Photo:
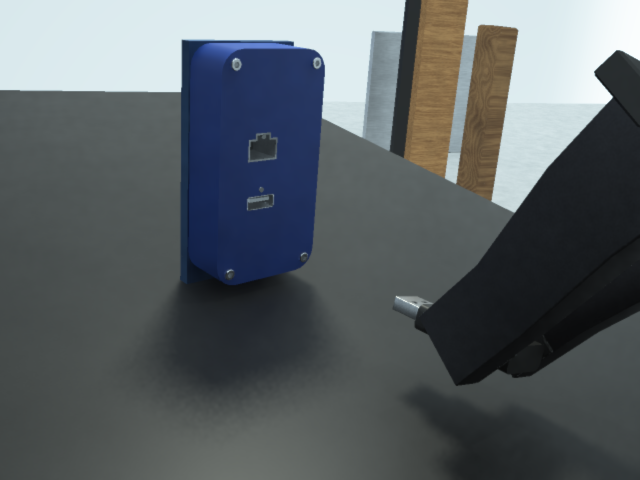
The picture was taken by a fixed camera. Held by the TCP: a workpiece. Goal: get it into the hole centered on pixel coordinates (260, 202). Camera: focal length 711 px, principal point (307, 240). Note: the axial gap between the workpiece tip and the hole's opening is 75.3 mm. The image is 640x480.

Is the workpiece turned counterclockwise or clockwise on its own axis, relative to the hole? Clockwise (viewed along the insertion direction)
clockwise

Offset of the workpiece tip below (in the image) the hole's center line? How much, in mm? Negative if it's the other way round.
+11.1

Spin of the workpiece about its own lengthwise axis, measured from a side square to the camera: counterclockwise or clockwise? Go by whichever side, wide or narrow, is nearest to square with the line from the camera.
counterclockwise

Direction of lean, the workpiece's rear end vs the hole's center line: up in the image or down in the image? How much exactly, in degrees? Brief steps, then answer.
Tip at (405, 302)
30 mm back along its center line: (477, 336)
If it were straight, that would be at (477, 337)
The difference has a component of 1.4 px up in the image
At about 3.26 px/mm, that's 1.4 / 3.26 = 0.4 mm
Its rear end leans asin(0.4 / 30) = 1° that way, so its tip points down in the image
Answer: 1 deg up

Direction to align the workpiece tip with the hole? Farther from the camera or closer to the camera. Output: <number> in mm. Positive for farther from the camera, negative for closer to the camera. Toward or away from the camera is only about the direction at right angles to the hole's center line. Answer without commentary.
-12.7
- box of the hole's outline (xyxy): [247, 194, 273, 210]
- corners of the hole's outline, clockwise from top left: (248, 198), (273, 194), (272, 205), (247, 210)
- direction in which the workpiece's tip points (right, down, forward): [-0.64, -0.29, 0.71]
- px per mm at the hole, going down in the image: 2.5
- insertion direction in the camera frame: [-0.64, -0.30, 0.71]
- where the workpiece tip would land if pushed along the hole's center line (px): (270, 237)
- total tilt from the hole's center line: 1 deg
